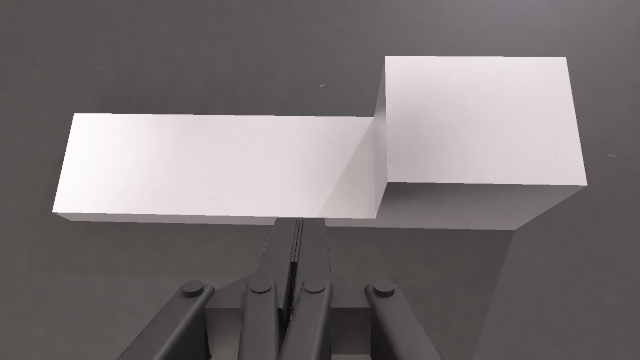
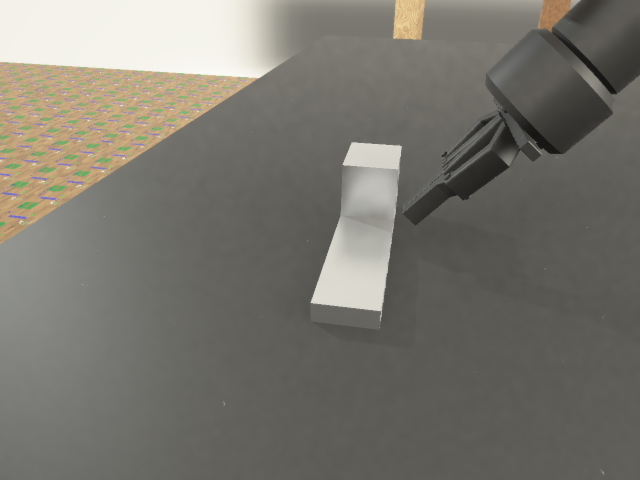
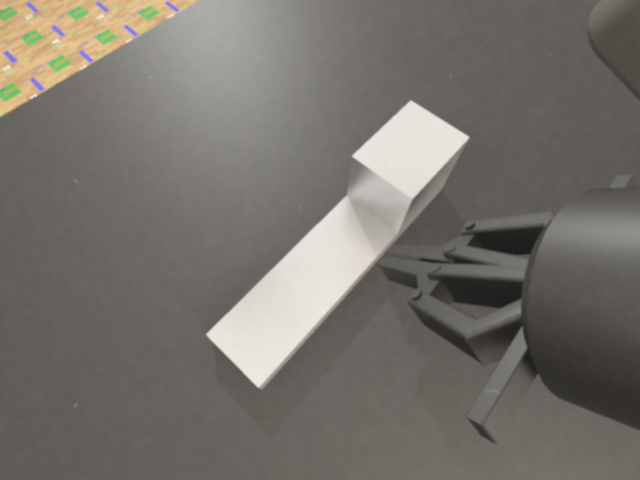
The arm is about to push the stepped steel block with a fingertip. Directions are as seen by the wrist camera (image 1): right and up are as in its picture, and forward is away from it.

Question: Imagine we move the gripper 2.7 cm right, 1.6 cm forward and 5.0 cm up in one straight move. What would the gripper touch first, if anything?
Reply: The stepped steel block

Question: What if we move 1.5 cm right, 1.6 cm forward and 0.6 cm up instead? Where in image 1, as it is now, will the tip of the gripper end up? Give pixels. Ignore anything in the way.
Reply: (345, 214)

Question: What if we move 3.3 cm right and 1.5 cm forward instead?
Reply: (399, 231)

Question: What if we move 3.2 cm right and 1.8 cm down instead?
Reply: (405, 294)
